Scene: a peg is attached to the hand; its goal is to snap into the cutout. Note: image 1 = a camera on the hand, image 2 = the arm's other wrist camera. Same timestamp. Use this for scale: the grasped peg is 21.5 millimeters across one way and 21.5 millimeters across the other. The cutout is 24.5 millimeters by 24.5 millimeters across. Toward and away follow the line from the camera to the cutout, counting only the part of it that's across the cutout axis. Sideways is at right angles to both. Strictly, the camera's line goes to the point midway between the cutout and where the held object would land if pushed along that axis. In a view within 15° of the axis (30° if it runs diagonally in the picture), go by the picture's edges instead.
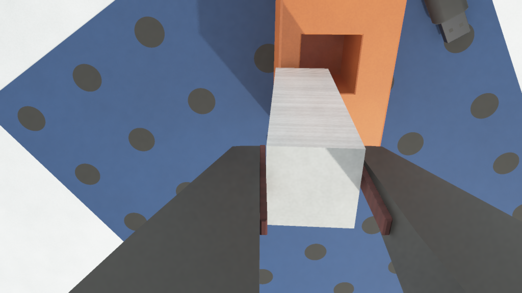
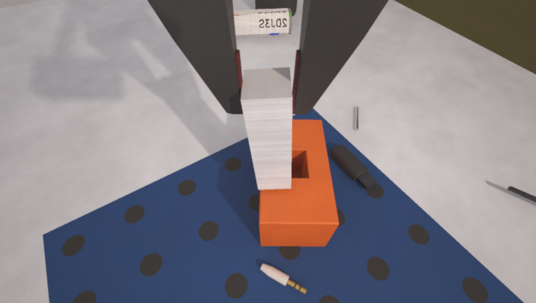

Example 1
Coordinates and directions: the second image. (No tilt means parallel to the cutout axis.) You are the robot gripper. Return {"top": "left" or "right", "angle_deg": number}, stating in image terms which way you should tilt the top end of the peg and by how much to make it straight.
{"top": "right", "angle_deg": 4}
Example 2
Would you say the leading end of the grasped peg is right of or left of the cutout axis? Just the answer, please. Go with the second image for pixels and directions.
Left
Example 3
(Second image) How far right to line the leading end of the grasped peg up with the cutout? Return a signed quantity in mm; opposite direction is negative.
10.2
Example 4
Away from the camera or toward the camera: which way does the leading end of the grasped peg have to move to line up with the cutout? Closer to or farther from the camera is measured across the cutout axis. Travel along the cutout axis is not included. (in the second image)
Away
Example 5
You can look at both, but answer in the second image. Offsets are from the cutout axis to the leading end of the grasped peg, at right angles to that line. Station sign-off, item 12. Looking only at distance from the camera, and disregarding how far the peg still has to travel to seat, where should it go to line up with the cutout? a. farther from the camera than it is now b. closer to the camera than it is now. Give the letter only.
a
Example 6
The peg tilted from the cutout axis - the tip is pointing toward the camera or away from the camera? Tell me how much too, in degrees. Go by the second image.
Toward, 1 deg
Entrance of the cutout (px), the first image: [329, 65]
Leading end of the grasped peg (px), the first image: [300, 93]
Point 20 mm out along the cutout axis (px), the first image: [338, 78]
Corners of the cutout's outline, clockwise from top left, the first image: [301, 34], [362, 34], [354, 93], [298, 93]
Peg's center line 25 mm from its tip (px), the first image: [302, 113]
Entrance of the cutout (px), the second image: [290, 163]
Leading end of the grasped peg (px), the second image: [274, 175]
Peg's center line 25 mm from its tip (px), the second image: [272, 152]
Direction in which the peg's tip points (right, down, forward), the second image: [0.07, 0.61, 0.79]
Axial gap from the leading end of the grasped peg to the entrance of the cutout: 2.2 mm
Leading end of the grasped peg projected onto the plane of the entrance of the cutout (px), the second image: [274, 176]
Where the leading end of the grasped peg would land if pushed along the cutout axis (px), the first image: [299, 91]
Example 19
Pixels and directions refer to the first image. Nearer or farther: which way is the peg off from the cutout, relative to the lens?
Farther
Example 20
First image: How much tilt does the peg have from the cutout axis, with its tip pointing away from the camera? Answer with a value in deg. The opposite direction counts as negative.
3
